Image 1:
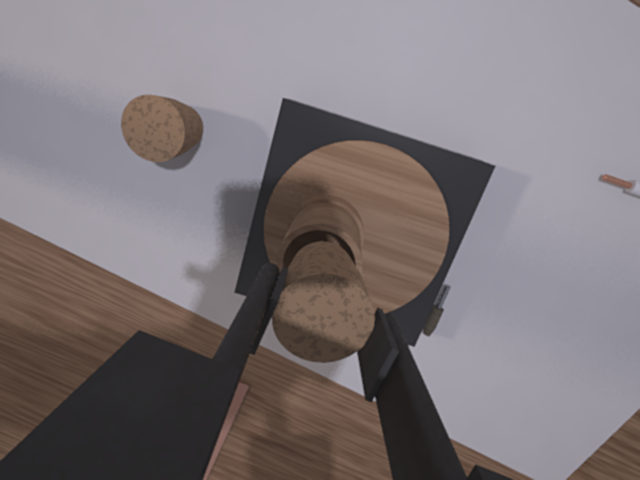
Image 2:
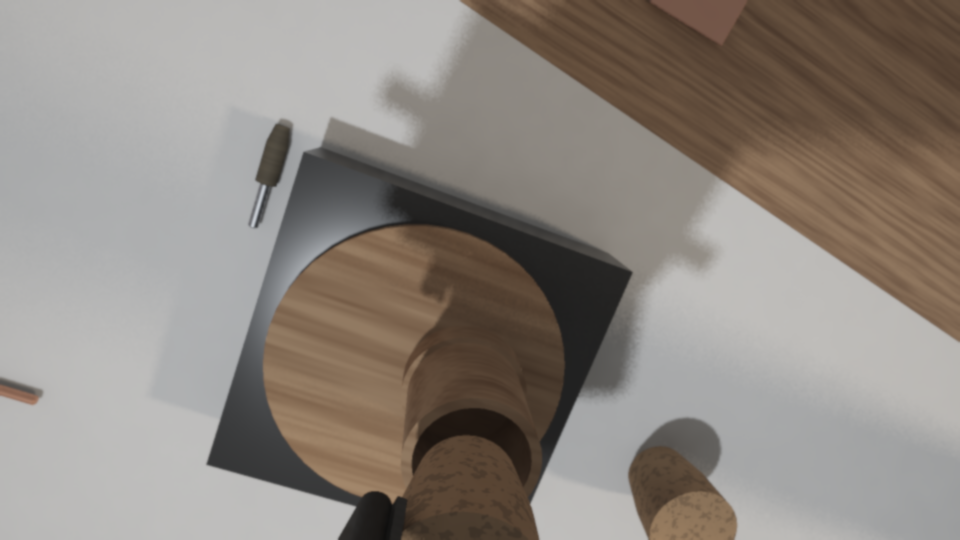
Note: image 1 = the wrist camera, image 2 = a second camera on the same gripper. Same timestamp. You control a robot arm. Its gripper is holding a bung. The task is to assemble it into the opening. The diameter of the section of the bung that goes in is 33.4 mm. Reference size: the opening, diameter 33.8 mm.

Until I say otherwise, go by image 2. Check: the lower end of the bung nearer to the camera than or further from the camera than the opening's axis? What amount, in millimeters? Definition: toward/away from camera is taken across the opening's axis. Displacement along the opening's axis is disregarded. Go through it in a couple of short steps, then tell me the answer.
Image 2: leading end at (466, 482), opening at (472, 463)
Image 1: leading end at (322, 270), opening at (319, 265)
Let g be the gap along the axis, d the offset away from image 2's camera, and s the offset to the right in image 2
s ≈ -2.1 mm
In image 2 it looks 4.7 mm out along the axis: 0.52 g + 0.85 d + 0.01 s = 4.7
In image 1 it looks 1.9 mm out along the axis: 0.38 g - 0.87 d + 0.32 s = 1.9
Solving: g = 8.1 mm, d = 0.6 mm
So: Further, 0.6 mm

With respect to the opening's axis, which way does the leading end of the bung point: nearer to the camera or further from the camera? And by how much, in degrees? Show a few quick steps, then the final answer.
Leading end at (466, 482)
20 mm back along its center line: (464, 527)
If it were straight, that would be at (470, 531)
The difference has a component of 4.0 px nearer to the camera
At about 3.67 px/mm, that's 4.0 / 3.67 = 1.1 mm
Its rear end leans asin(1.1 / 20) = 3° that way, so its leading end points further from the camera
So: Further, 3 degrees

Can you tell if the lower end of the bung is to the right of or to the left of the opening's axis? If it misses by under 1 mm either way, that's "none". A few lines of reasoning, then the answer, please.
Leading end at (466, 482), opening at (472, 463)
Gap along the axis ≈ 8.1 mm
Pushed straight in, it lands at (464, 465)
Its miss has a component of 7.4 px to the left
Scale that way ≈ 3.58 px/mm
Offset = 7.4 / 3.58 = 2.1 mm
So: Left
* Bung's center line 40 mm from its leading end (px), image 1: (323, 318)
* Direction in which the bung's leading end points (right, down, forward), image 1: [-0.01, -0.37, 0.93]
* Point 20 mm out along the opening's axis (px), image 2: (477, 507)
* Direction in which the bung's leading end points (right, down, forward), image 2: [0.00, -0.19, 0.98]
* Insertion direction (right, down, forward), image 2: [-0.07, -0.24, 0.97]
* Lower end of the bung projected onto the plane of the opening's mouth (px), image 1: (323, 263)
